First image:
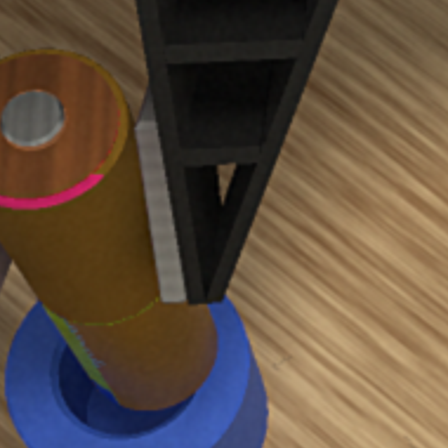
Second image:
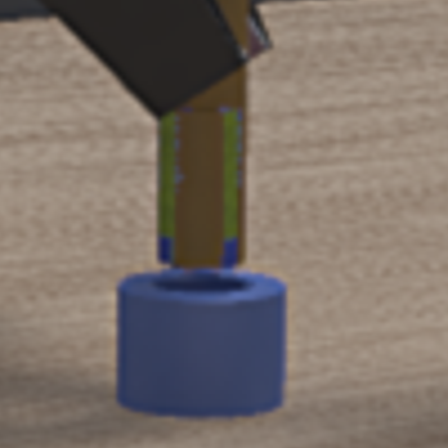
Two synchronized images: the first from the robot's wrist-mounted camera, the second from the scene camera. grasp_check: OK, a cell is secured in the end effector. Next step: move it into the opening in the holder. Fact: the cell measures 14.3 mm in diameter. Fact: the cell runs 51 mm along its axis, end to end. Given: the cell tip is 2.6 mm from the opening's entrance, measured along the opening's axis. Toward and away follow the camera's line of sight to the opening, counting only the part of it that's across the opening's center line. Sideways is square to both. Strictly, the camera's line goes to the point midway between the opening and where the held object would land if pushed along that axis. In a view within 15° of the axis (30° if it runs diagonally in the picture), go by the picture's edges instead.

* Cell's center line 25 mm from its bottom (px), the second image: x=202, y=107
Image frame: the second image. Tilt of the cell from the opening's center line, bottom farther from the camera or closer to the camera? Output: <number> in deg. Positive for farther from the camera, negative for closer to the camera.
0
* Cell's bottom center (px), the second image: x=200, y=263
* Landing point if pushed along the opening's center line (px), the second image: x=200, y=279
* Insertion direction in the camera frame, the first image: [-0.01, 0.42, 0.91]
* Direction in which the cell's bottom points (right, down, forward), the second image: [-0.01, 0.99, 0.12]
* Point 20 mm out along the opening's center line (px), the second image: x=203, y=158
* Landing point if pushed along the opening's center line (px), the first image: x=157, y=356
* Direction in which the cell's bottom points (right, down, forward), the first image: [-0.01, 0.42, 0.91]
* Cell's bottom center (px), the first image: x=152, y=348
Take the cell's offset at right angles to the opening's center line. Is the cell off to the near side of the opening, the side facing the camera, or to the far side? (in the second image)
far
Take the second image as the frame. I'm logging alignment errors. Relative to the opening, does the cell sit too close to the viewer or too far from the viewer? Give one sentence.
It sits too far from the viewer.
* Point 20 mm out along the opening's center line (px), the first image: x=86, y=296
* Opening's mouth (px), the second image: x=202, y=283
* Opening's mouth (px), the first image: x=126, y=366
